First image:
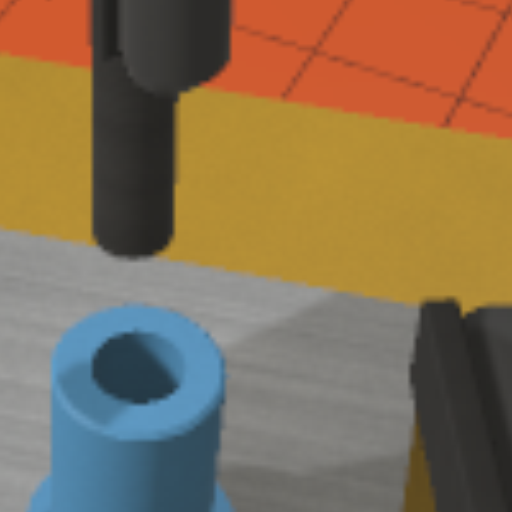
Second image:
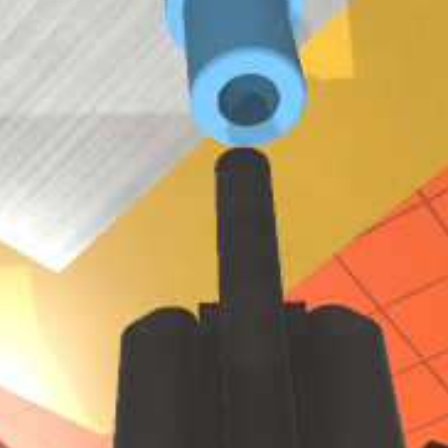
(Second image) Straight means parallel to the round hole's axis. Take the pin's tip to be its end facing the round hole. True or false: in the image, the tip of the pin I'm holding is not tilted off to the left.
True
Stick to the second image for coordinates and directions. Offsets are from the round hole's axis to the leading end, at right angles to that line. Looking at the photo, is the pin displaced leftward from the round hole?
Yes
